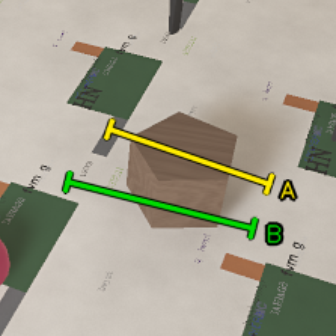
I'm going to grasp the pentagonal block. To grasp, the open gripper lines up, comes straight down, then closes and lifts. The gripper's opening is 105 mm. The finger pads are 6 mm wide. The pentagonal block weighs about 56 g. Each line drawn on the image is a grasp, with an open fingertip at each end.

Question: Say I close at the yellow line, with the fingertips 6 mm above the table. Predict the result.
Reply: A finger catches its edge, and pushes it aside.
